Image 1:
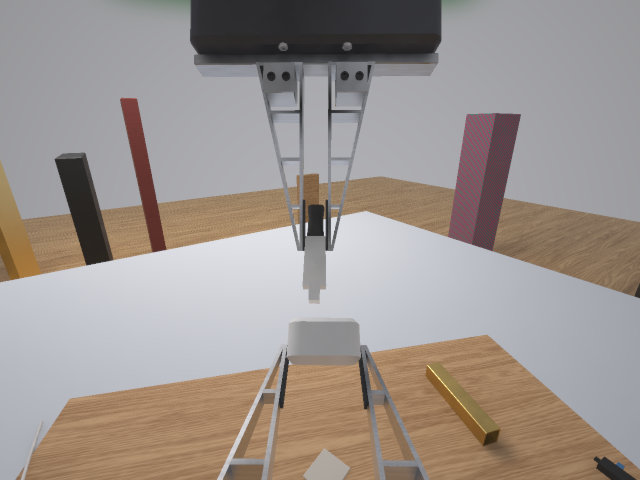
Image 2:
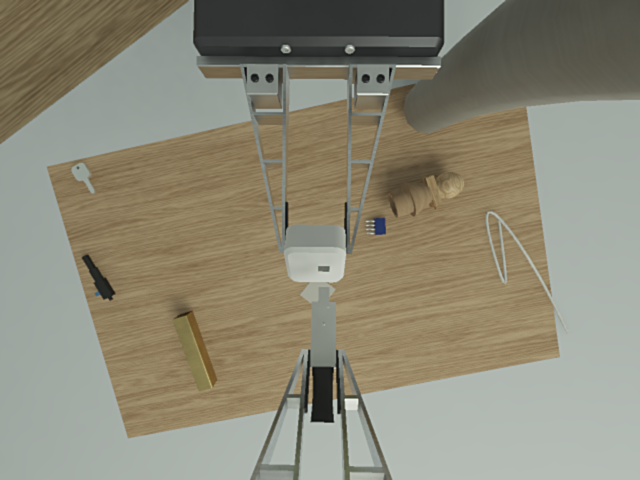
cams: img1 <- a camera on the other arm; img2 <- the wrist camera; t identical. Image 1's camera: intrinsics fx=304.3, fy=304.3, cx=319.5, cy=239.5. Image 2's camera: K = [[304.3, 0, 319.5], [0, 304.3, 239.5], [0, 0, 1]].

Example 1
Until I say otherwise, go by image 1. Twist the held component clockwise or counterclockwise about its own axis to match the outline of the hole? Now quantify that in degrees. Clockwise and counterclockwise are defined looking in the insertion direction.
Hard to tell from this view: probably between 14.0 degrees clockwise and 28.0 degrees counterclockwise. I'd look again from closer, or from another side.
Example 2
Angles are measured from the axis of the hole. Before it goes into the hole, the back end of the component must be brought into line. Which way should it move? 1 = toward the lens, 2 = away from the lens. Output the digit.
1
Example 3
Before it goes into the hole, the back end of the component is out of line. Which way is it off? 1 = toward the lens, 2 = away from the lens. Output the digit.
2
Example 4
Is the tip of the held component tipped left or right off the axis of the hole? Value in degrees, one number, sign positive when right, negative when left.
-0.2
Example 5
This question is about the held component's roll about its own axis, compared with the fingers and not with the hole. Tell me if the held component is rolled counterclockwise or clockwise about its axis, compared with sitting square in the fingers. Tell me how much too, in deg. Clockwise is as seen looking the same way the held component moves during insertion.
Can't tell exactly from this view: probably between 19.0 degrees clockwise and 23.0 degrees counterclockwise. A closer look or another angle would help.
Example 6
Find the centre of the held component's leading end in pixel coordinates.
(314, 301)
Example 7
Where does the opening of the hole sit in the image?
(314, 325)
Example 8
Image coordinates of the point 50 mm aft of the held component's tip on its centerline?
(315, 221)
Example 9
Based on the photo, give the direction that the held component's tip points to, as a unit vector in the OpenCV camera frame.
[-0.01, 0.84, -0.54]
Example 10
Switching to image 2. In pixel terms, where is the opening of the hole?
(323, 268)
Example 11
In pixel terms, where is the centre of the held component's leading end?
(324, 289)
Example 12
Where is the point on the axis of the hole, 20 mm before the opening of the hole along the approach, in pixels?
(323, 303)
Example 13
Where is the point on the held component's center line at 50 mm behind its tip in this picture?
(322, 397)
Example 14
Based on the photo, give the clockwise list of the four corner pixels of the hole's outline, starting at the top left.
(317, 265), (329, 265), (329, 271), (318, 271)
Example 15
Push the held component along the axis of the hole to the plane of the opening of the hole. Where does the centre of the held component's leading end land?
(324, 268)
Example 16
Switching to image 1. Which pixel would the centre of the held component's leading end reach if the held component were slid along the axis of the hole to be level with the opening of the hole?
(313, 325)
